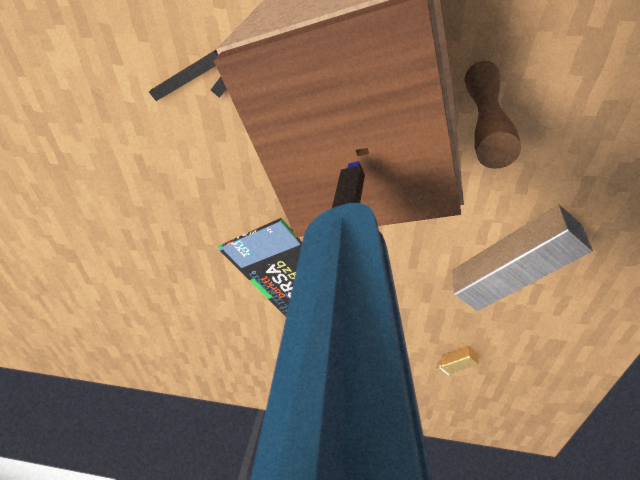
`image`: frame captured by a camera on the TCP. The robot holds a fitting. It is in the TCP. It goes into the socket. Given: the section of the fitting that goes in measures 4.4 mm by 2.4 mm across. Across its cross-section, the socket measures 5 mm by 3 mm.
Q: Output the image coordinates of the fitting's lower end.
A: (354, 164)
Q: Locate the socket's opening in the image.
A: (362, 152)
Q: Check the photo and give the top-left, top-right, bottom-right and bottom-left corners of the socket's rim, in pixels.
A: (355, 149), (367, 147), (369, 154), (357, 156)
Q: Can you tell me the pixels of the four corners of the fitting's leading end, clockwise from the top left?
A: (348, 163), (358, 160), (360, 165), (350, 168)
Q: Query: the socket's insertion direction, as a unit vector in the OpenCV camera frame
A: [0.17, -0.67, 0.72]
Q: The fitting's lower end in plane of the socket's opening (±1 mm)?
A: No
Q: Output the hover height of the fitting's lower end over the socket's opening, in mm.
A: 8.3 mm
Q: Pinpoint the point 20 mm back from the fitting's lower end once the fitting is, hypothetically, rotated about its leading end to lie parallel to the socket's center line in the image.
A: (347, 195)
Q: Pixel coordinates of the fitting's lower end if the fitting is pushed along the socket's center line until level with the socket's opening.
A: (357, 153)
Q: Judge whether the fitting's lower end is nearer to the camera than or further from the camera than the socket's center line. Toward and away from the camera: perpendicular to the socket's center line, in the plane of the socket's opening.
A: Further
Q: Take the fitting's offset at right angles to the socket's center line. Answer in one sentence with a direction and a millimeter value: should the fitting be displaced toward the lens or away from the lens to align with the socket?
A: It should be displaced 1.1 mm toward the lens.
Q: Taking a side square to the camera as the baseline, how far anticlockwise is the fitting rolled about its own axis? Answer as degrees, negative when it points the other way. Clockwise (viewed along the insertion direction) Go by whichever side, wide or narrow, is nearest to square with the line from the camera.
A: 30
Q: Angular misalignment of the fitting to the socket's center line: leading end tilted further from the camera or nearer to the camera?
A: Nearer
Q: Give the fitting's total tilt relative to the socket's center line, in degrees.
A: 2 degrees
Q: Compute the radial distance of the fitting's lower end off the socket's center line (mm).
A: 2.3 mm
